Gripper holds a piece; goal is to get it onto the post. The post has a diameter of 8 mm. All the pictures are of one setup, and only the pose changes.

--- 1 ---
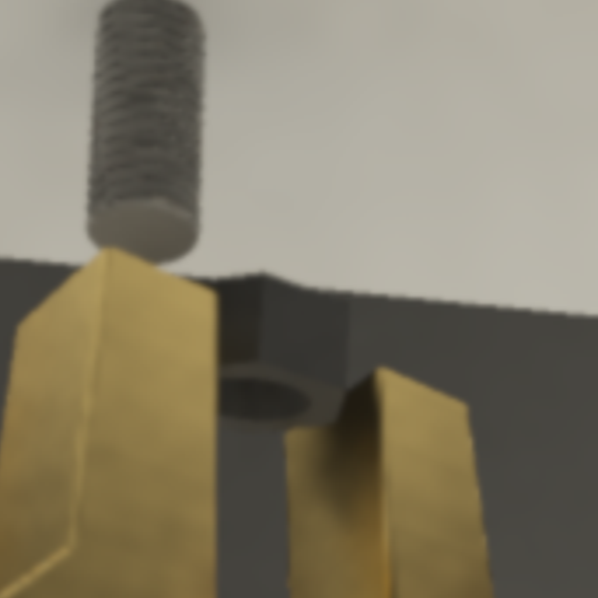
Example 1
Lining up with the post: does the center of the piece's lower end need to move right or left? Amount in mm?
Left, 8 mm
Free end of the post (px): (143, 236)
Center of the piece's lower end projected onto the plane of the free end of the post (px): (256, 296)

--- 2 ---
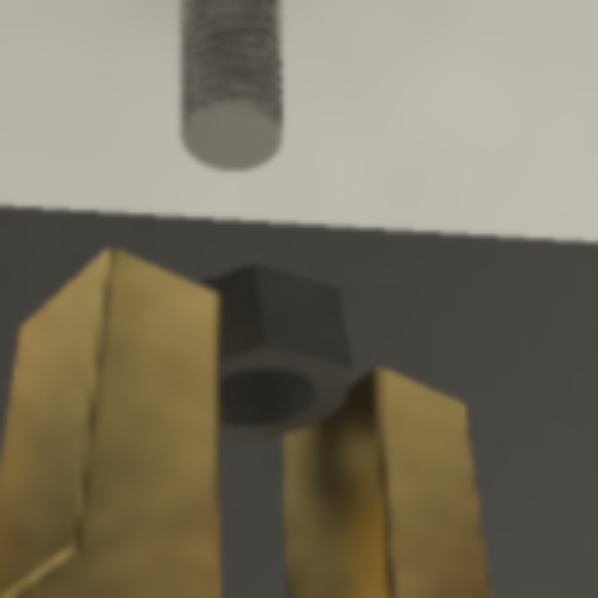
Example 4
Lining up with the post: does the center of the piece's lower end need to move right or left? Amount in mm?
Left, 1 mm
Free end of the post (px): (232, 140)
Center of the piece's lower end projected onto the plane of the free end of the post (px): (243, 150)

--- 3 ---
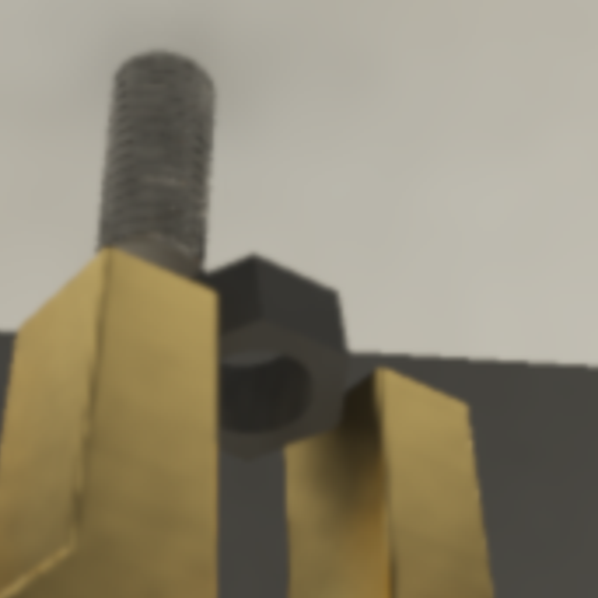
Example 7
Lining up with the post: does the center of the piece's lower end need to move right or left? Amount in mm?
Left, 7 mm
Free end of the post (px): (149, 275)
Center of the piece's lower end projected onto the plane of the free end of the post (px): (247, 309)

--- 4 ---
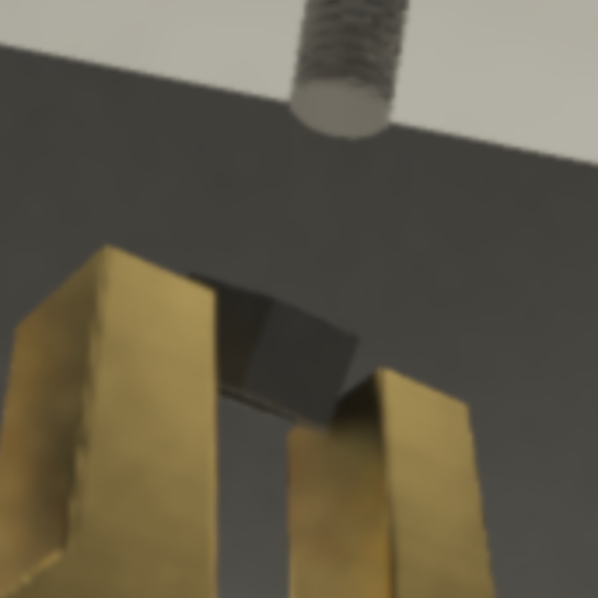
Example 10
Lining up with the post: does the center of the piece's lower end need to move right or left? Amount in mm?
Right, 2 mm
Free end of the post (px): (339, 112)
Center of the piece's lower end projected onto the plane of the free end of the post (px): (310, 96)

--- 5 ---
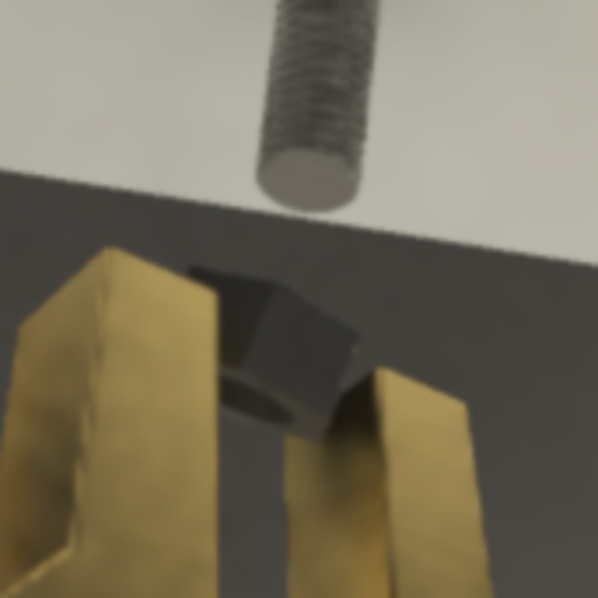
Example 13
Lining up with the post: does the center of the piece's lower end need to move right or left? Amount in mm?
Right, 1 mm
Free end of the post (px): (307, 185)
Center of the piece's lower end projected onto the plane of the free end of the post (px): (289, 196)

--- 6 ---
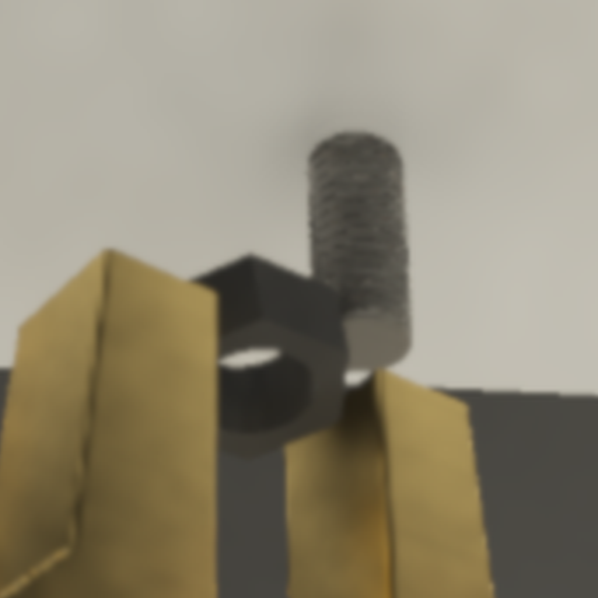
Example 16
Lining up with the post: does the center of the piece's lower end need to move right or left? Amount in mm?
Right, 9 mm
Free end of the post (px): (363, 346)
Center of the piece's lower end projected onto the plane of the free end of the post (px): (243, 297)

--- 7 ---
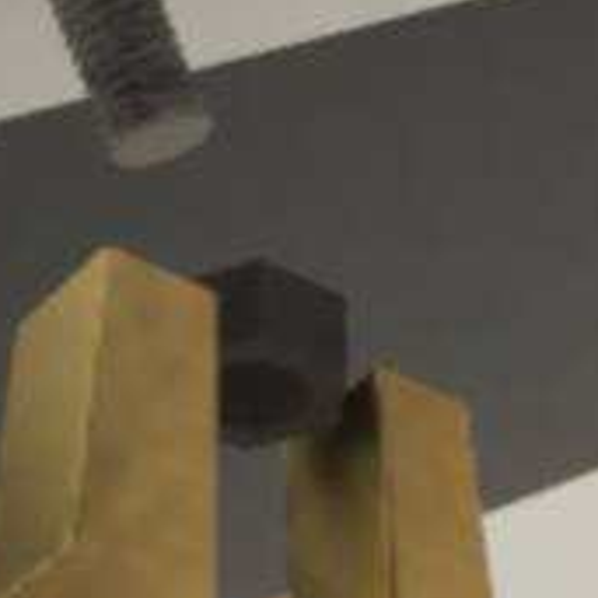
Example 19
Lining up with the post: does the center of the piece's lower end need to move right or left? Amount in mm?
Left, 1 mm
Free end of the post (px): (163, 142)
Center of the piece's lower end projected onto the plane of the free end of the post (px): (180, 144)

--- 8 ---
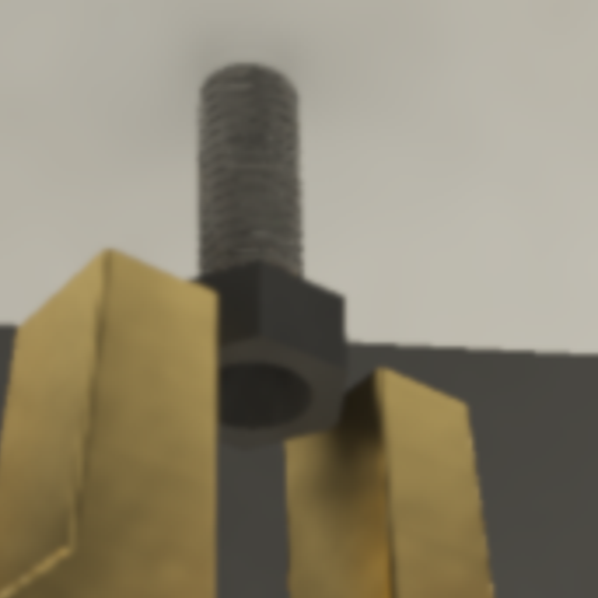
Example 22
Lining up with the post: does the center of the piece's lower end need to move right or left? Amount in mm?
0 mm
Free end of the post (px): (251, 286)
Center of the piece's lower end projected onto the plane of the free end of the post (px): (251, 286)
